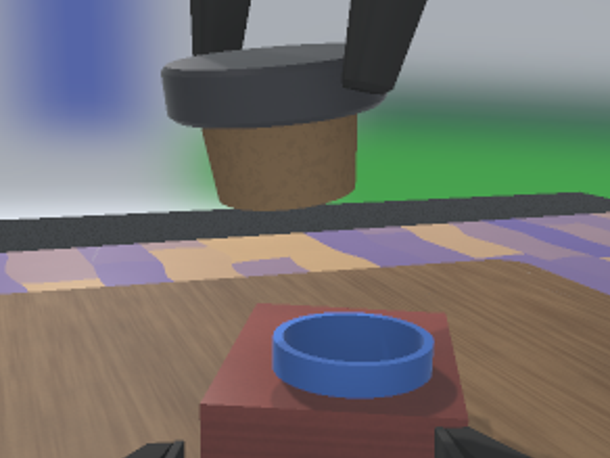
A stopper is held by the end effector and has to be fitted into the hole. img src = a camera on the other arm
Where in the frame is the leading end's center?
(287, 191)
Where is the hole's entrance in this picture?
(353, 336)
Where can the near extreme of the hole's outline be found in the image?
(355, 362)
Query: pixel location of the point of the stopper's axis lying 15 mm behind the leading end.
(279, 113)
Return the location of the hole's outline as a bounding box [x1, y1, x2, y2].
[282, 314, 423, 362]
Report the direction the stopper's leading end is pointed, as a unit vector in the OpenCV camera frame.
[0.07, 0.93, 0.36]
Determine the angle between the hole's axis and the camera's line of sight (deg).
71
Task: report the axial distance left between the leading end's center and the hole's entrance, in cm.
3.03
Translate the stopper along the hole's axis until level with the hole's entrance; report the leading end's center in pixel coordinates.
(284, 338)
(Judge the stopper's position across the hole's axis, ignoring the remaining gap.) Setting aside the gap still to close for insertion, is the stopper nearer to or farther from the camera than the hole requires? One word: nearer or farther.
nearer
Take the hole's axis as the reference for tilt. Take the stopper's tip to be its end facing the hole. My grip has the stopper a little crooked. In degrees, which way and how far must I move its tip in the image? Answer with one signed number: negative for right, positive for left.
7°
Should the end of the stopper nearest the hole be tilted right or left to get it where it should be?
left
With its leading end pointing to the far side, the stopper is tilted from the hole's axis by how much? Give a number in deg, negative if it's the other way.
6
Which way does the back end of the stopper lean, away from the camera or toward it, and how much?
Toward the camera, 6 degrees.
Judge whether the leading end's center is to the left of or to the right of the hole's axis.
left
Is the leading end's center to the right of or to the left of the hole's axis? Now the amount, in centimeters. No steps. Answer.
1.42 cm left
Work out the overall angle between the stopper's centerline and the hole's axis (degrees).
9
